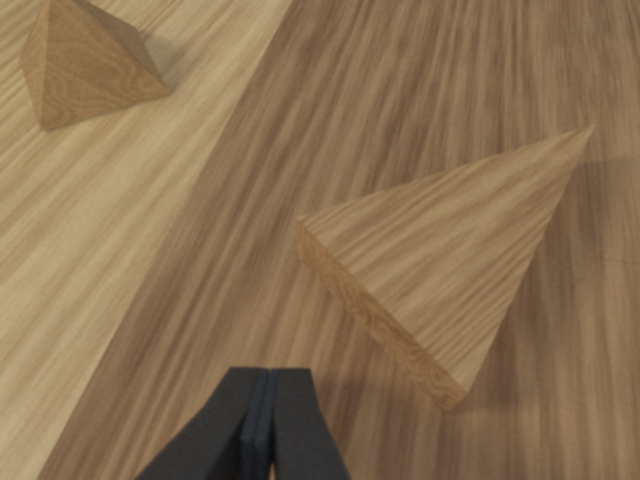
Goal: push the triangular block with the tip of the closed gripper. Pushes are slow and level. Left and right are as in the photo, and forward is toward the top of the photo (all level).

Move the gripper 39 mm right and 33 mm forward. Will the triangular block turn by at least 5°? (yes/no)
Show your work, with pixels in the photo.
The push goes from (270, 391) to (407, 280).
In the photo, it goes mostly right.
The center of mass is at (451, 247).
The push's line passes through the center of mass.
Pushing right, through the center of mass, slides it with almost no turn.
Answer: no

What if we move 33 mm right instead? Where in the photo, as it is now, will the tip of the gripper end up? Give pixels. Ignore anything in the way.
(397, 392)

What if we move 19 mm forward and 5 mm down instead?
(275, 329)
